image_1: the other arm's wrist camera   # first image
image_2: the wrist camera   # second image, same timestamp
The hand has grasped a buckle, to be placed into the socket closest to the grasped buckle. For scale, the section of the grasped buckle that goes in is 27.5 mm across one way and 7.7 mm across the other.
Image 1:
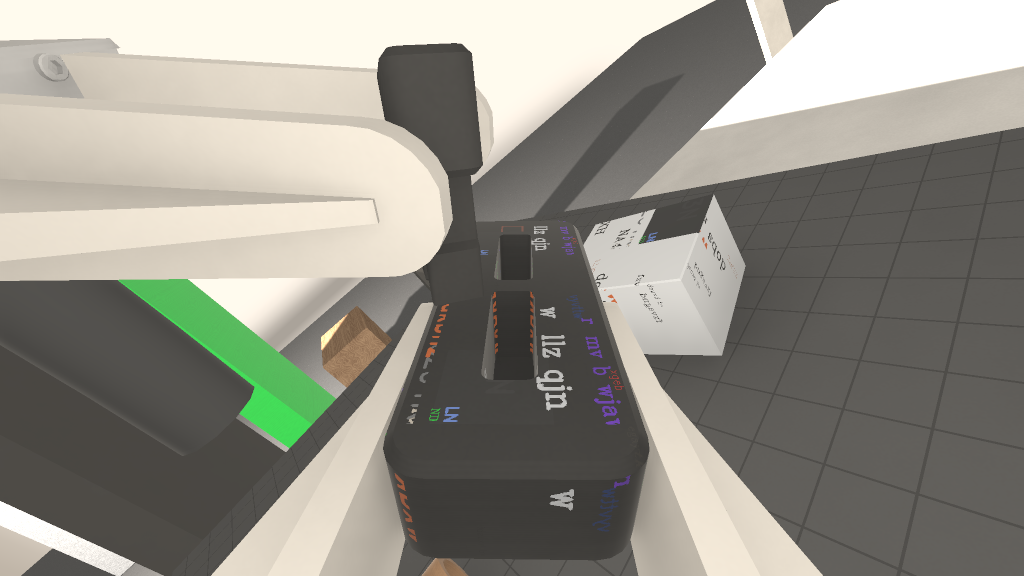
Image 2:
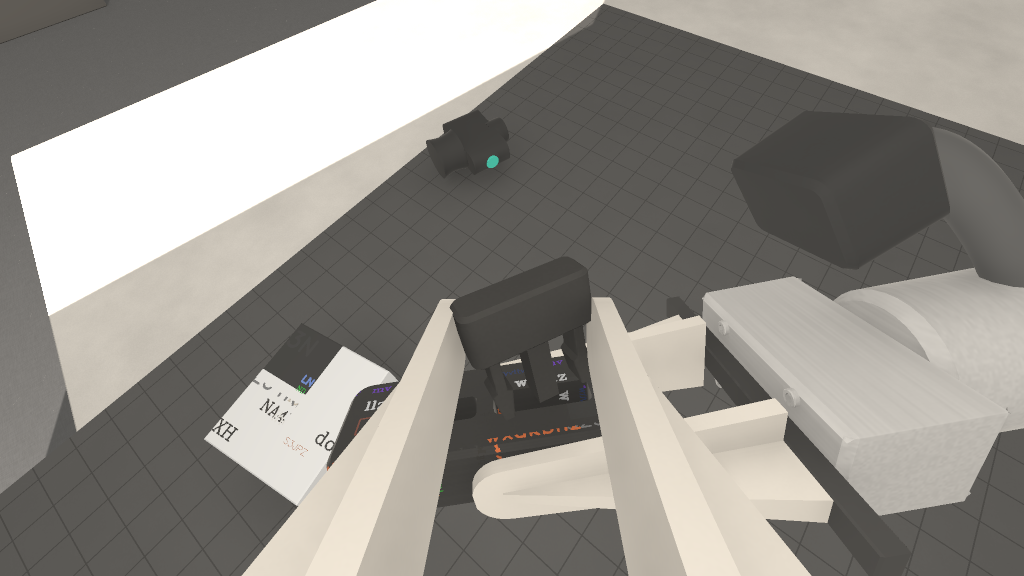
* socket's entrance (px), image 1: [511, 328]
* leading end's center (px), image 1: [446, 272]
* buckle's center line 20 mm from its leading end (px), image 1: [428, 153]
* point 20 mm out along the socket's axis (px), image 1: [509, 227]
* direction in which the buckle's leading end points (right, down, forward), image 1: [0.07, 0.91, 0.41]
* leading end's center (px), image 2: [543, 390]
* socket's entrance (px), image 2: [541, 396]
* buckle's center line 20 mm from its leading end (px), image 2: [529, 330]
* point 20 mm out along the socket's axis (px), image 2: [533, 341]
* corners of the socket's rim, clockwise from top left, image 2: [493, 393], [586, 378], [593, 399], [493, 414]
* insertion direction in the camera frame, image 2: [0.14, 0.88, 0.45]
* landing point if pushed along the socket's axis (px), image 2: [548, 423]
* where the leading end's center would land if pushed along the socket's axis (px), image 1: [452, 329]
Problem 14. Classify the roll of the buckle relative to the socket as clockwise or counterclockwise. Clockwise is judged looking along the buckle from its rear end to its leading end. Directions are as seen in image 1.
counterclockwise
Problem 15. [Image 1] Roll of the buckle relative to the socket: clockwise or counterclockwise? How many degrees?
counterclockwise, 19°
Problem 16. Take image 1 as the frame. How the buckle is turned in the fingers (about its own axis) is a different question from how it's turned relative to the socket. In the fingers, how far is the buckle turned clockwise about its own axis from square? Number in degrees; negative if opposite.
-25
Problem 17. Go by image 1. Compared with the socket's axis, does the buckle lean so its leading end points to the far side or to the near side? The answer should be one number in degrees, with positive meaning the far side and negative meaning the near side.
-4
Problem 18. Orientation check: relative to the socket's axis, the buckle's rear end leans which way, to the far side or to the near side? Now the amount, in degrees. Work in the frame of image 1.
far side, 4°
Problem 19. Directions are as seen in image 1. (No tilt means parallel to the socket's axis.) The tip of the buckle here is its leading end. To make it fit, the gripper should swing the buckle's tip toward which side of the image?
Left
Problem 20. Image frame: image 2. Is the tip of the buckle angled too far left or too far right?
Too far right
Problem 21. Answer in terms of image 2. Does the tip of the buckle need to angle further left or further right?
Further left
